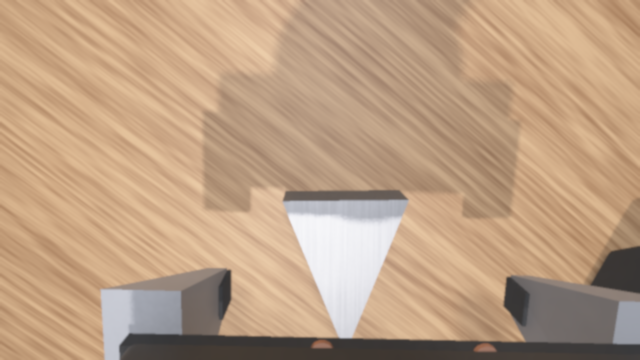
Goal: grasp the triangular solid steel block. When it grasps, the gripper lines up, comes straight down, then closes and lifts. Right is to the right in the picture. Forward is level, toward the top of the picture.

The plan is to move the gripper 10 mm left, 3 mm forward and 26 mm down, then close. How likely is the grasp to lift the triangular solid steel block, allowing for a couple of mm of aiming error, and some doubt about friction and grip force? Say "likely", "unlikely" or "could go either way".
unlikely

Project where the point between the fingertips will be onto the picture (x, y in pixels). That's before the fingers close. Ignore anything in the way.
[335, 252]

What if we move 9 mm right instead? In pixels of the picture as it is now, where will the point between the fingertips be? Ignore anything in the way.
[396, 287]

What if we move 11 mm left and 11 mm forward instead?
[337, 257]

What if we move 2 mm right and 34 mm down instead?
[364, 253]

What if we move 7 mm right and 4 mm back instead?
[390, 299]

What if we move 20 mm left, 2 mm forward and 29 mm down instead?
[310, 253]

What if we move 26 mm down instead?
[360, 260]
